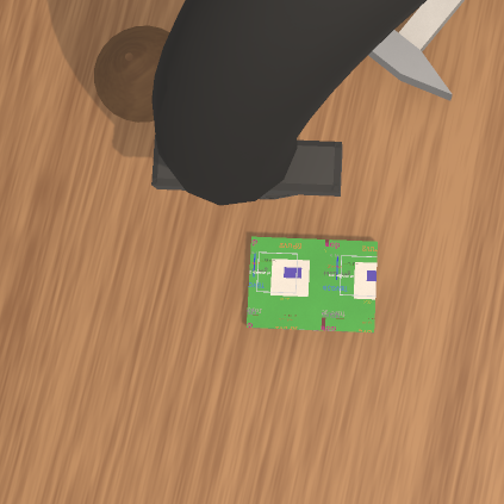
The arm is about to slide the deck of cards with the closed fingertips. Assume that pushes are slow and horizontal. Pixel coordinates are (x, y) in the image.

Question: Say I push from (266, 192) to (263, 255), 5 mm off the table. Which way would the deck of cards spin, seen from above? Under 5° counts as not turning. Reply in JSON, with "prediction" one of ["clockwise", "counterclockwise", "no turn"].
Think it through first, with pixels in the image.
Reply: In the image, it goes mostly down.
The center of mass is at (313, 284).
The push's line passes left of the center of mass.
Pushing down, left of the center of mass, turns it counterclockwise.
Answer: {"prediction": "counterclockwise"}
